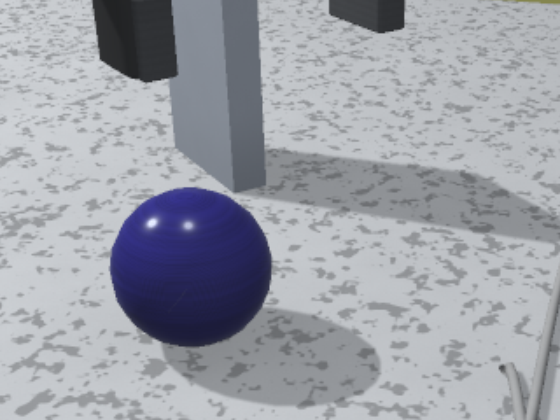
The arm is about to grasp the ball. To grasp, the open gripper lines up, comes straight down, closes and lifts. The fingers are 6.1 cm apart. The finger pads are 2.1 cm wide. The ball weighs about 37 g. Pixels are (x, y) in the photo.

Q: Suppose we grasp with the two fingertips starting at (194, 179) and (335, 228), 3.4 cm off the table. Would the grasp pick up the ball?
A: No.
